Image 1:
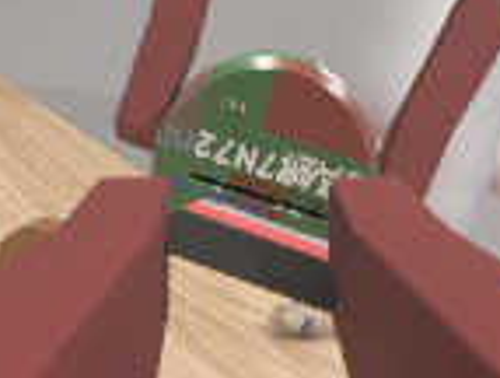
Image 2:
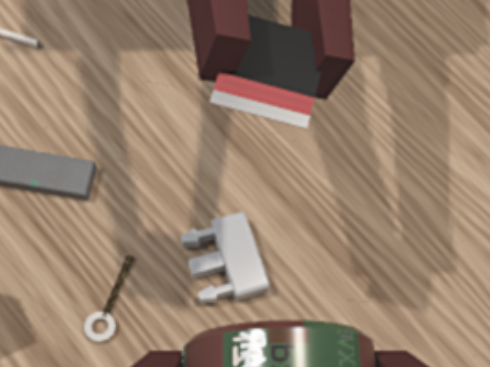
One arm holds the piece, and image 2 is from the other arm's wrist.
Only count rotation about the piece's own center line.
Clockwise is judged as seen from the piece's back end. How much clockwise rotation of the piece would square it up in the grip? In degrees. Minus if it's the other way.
-16

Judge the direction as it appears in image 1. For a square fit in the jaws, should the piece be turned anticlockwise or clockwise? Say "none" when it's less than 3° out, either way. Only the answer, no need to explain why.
anticlockwise

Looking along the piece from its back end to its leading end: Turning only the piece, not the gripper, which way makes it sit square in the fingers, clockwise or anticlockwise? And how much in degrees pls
anticlockwise, 16°

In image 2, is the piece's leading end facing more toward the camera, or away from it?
toward
